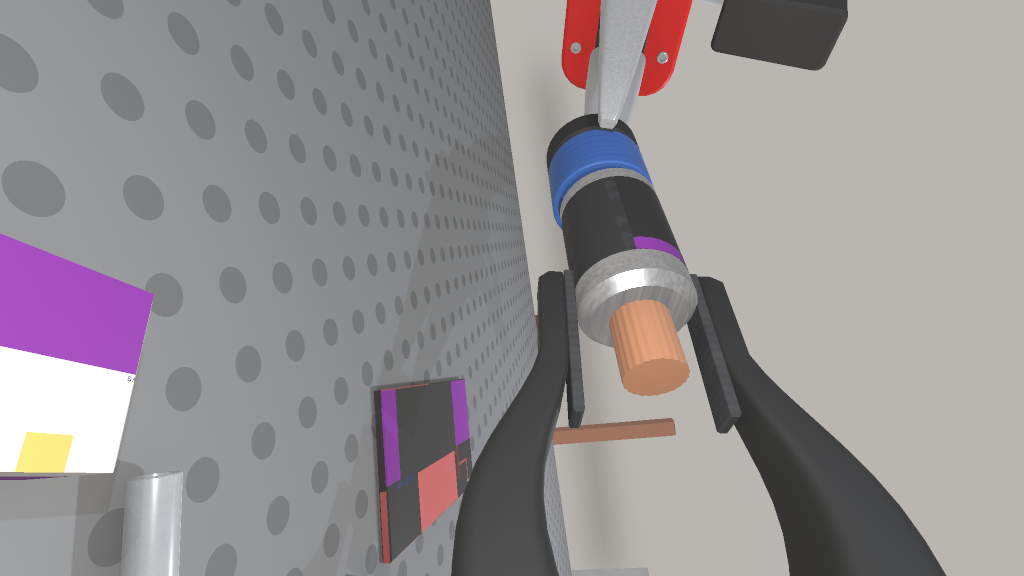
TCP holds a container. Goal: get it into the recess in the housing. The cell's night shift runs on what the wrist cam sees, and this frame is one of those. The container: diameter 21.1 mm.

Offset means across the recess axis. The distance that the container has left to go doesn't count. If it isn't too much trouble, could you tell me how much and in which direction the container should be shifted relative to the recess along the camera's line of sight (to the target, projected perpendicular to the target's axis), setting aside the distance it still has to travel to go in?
7.0 mm away from the camera
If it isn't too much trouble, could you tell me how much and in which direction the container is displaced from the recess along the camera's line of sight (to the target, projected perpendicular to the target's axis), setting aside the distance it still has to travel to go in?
7.0 mm toward the camera
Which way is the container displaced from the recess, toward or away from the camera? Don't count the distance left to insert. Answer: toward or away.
toward
